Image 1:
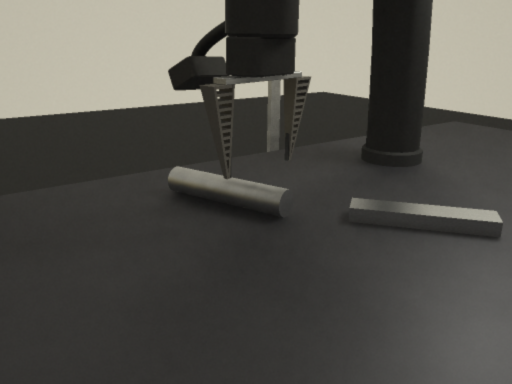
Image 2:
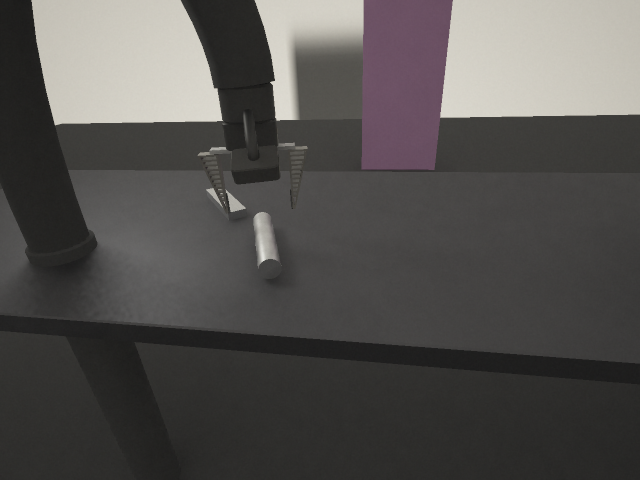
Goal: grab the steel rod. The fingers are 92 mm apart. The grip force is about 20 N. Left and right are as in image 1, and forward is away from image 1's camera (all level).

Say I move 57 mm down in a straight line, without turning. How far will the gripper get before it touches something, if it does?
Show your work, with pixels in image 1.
Path of the gripper's tip: (259, 168) to (259, 218)
Height above the table: 47 mm to -10 mm
After 47 mm, a finger hits the table at (286, 200).
Answer: About 47 mm
